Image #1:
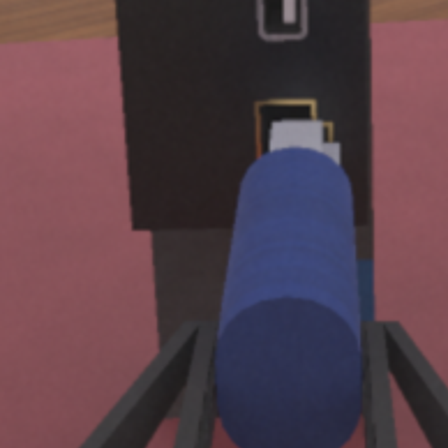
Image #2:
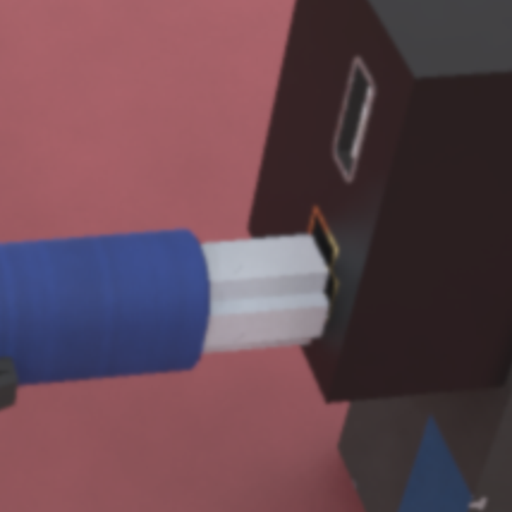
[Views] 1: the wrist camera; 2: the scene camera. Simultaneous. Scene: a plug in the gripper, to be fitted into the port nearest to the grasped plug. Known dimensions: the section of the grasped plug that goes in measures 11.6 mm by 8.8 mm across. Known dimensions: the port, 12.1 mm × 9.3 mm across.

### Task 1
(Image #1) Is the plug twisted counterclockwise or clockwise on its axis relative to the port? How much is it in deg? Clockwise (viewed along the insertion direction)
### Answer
0°

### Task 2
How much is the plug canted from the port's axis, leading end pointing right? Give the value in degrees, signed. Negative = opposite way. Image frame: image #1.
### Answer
0

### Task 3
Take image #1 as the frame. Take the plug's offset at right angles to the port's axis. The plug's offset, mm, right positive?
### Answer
2 mm

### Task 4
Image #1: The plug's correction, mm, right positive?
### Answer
-2 mm

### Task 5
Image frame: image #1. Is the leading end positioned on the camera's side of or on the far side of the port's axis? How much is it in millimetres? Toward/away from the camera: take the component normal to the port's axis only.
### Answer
far side, 2 mm

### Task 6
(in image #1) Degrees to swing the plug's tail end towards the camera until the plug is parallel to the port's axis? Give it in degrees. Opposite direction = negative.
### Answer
0

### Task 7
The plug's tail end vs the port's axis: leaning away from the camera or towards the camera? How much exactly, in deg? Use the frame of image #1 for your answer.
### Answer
0°
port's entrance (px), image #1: (286, 145)
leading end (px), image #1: (298, 160)
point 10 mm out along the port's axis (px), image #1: (284, 178)
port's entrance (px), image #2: (316, 268)
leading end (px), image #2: (311, 289)
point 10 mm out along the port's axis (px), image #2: (236, 275)
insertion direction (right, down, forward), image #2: [0.98, -0.09, 0.16]
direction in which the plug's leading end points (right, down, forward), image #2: [0.98, -0.09, 0.17]
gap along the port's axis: 1 mm
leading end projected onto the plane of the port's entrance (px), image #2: (317, 289)
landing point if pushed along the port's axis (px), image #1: (298, 158)
